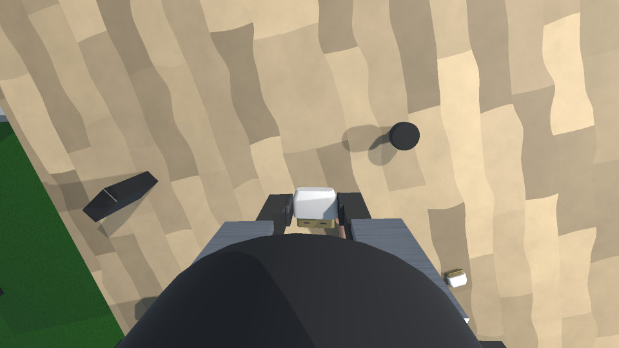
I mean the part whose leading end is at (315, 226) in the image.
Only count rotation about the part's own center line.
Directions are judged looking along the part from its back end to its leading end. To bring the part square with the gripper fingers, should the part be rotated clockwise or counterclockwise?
Counterclockwise
